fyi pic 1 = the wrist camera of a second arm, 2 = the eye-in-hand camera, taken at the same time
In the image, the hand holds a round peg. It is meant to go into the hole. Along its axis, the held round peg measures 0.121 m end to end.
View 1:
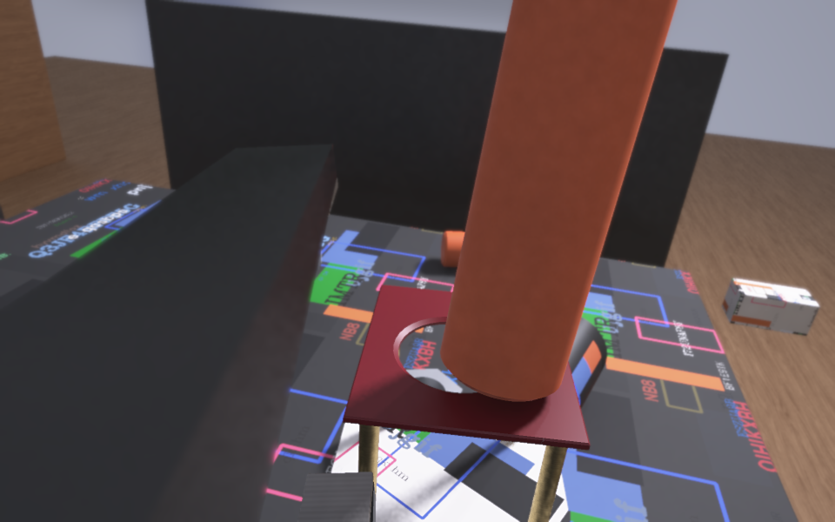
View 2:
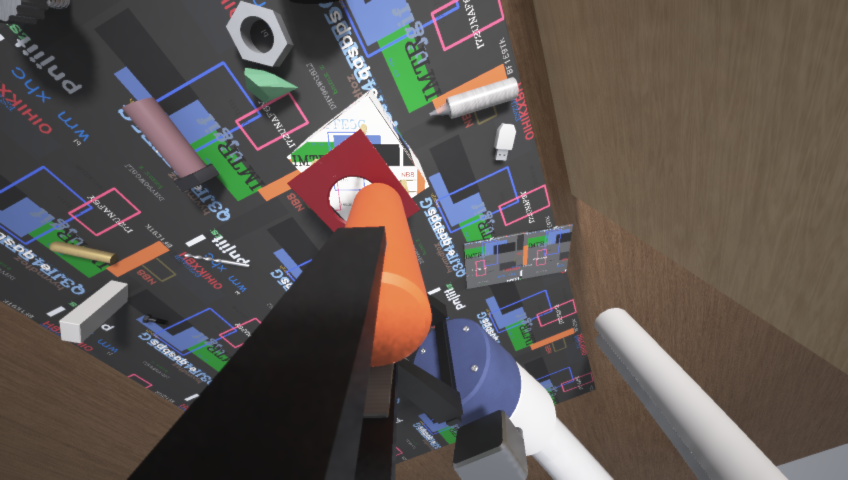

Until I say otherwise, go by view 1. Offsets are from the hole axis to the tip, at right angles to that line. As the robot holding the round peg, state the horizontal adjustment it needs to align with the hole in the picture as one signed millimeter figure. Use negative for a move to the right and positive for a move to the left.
+12 mm
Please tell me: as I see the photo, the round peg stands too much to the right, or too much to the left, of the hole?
Too much to the right
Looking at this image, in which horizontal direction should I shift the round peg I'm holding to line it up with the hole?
To the left.
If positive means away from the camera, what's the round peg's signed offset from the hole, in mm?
-9 mm
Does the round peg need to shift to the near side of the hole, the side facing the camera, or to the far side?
far
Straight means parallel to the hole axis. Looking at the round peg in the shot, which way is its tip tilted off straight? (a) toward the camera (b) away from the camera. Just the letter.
a
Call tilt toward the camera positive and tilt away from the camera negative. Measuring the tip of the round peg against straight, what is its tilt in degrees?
+7°
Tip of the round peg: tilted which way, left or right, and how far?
4° to the left
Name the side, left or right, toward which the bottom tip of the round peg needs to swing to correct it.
right
